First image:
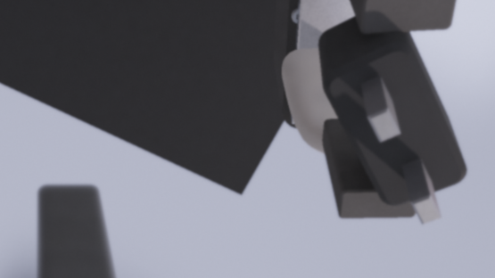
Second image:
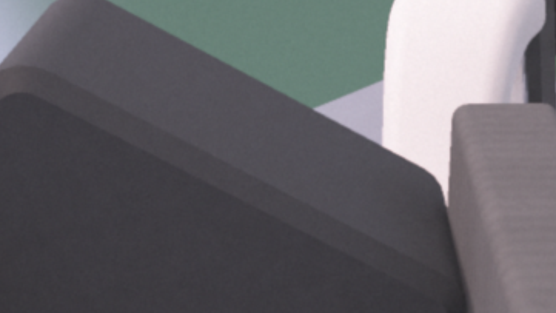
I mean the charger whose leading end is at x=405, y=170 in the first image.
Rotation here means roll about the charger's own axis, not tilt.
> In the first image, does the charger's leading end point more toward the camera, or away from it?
Toward
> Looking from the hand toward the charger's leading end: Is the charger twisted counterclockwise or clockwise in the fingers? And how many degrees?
Clockwise, 28°
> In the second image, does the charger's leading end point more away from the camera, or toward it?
Away
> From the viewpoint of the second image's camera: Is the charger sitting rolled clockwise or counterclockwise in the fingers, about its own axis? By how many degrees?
Clockwise, 28°
